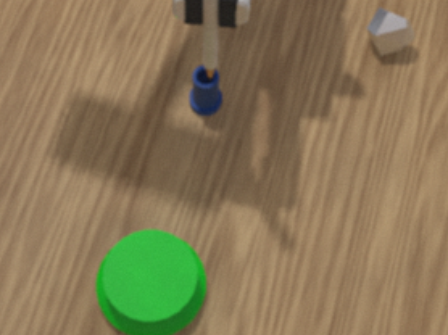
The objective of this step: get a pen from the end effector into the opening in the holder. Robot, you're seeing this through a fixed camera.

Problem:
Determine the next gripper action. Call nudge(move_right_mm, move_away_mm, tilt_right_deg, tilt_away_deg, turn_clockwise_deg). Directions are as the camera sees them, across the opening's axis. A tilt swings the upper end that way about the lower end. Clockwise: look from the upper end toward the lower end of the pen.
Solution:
nudge(-2.4, 8.3, 0, 0, 0)
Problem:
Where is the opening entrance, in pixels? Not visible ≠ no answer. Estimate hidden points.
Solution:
(205, 76)
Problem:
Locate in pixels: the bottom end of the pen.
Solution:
(210, 79)
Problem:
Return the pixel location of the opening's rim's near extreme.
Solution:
(205, 84)
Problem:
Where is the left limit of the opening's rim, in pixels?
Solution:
(196, 76)
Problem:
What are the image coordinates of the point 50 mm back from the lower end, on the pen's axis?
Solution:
(210, 27)
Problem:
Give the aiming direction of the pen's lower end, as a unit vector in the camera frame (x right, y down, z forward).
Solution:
[-0.01, 0.54, 0.84]
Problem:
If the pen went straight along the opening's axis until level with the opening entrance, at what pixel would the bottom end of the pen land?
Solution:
(210, 90)
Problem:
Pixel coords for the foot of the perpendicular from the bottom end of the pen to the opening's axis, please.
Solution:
(205, 65)
